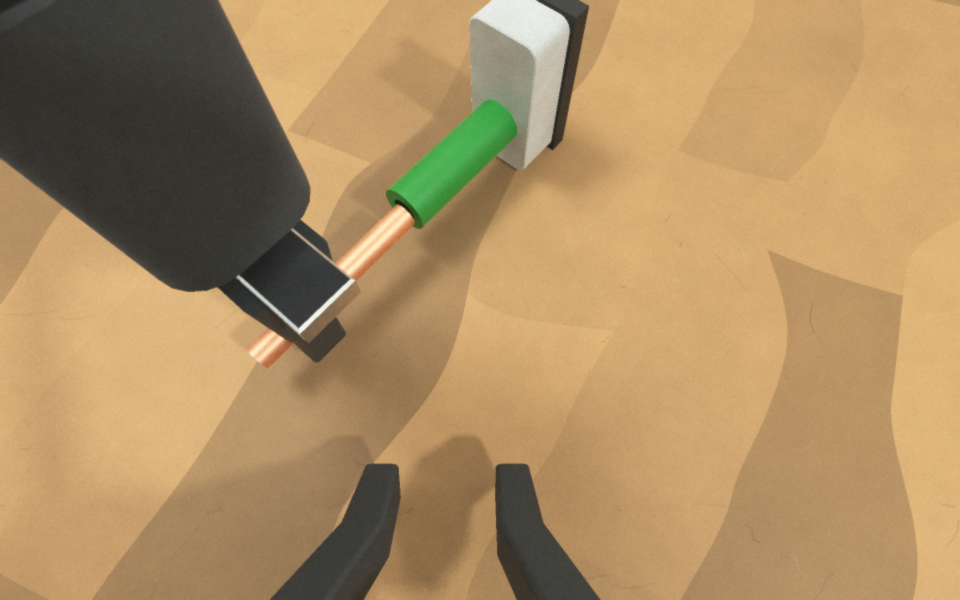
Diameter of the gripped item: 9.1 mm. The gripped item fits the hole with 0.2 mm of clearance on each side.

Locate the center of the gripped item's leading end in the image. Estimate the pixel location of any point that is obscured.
(405, 214)
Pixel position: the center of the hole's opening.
(404, 209)
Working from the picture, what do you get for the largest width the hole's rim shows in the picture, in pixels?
27 px
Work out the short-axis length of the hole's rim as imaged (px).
9 px
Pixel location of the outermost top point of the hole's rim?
(394, 199)
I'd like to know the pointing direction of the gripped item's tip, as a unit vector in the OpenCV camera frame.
[0.65, -0.71, 0.25]
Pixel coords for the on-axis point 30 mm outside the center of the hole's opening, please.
(343, 267)
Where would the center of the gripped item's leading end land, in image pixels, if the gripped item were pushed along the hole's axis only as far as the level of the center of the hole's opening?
(407, 212)
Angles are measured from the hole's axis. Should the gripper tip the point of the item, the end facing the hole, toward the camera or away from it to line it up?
Away from it
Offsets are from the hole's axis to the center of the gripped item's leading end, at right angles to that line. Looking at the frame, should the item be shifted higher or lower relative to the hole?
Higher
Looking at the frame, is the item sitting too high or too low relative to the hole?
Too low
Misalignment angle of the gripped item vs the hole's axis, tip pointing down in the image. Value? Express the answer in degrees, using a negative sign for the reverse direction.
-1
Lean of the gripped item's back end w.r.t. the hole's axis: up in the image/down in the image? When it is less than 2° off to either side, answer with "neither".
neither
